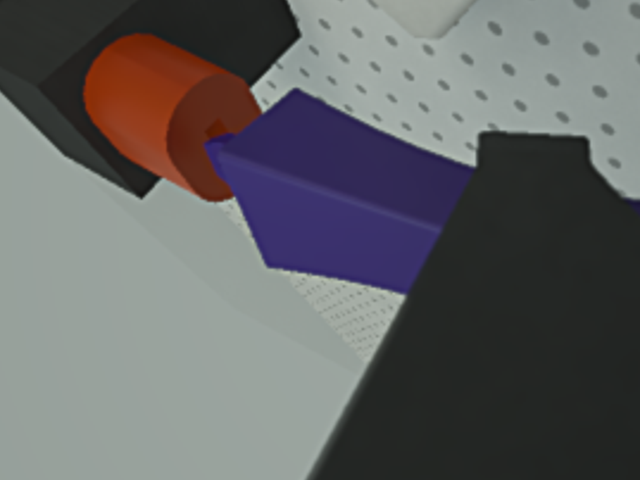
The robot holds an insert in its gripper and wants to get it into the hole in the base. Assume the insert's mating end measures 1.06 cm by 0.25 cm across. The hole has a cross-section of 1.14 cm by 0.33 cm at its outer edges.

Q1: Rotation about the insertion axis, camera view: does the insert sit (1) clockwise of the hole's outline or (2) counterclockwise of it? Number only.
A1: 1
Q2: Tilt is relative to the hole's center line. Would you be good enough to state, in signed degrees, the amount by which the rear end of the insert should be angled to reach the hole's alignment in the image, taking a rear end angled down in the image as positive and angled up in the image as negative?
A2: +8°
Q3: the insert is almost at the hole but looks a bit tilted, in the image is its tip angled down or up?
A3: its tip is angled down.
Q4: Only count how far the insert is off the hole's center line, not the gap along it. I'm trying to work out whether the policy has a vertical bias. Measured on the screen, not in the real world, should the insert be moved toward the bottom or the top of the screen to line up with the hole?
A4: Top
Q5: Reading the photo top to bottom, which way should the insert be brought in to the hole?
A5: Toward the top
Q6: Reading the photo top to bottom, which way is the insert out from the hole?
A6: Toward the bottom
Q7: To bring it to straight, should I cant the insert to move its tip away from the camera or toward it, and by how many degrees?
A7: Tip toward the camera, 5°
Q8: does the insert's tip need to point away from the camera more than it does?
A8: no
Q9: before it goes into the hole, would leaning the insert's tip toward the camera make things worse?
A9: no
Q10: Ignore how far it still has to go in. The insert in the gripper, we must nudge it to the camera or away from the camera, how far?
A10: Away from the camera, 5 mm.
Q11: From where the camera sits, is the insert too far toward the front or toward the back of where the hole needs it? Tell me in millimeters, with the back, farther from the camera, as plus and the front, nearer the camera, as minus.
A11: -5 mm
